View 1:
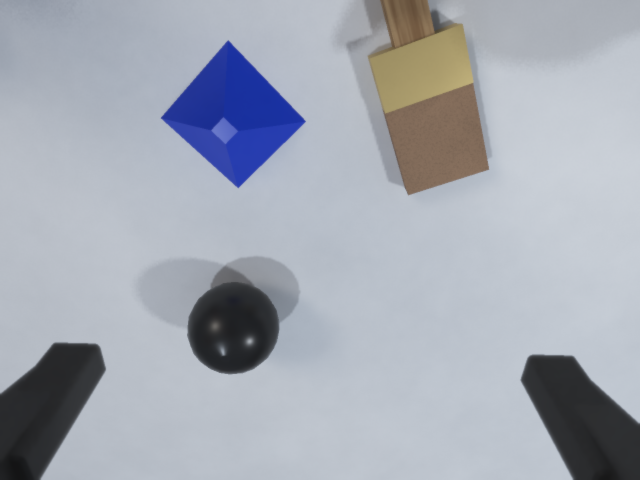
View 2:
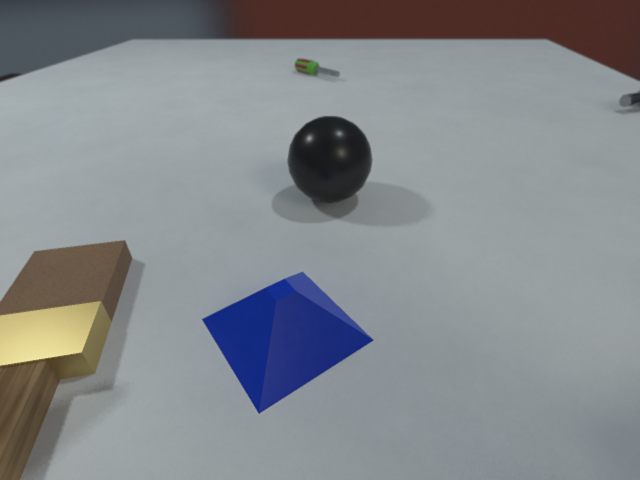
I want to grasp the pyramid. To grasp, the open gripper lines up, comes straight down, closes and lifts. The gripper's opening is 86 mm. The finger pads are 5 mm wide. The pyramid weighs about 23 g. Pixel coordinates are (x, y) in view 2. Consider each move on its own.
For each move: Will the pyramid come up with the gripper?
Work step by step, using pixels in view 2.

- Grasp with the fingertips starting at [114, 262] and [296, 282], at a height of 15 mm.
Way in: a finger hits the pyramid at [296, 283].
Answer: No

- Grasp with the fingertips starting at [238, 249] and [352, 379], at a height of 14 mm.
Way in: clear.
The fingers overlap it by 9 mm from their tips.
They meet a corner or a slope.
That's too steep for friction to hold.
Answer: No
